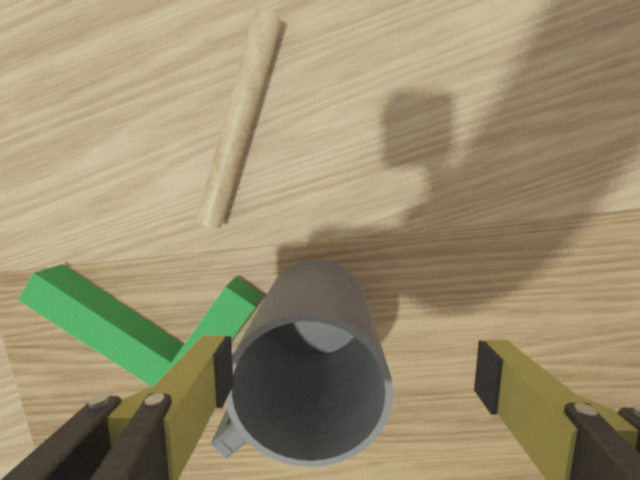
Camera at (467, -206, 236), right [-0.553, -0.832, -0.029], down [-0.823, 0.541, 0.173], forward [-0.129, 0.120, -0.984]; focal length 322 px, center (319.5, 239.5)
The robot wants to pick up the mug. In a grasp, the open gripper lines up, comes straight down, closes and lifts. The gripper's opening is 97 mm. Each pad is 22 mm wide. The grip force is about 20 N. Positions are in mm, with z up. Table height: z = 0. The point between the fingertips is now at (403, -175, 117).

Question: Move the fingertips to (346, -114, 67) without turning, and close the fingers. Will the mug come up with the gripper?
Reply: No.

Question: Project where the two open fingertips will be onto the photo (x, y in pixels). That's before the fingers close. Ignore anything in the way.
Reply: (231, 439) and (393, 443)

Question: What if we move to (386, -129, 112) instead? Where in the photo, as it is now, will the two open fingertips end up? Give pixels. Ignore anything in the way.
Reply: (175, 434) and (395, 440)

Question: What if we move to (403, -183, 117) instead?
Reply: (248, 350) and (493, 355)

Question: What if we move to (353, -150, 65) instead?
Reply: (274, 398) and (440, 402)
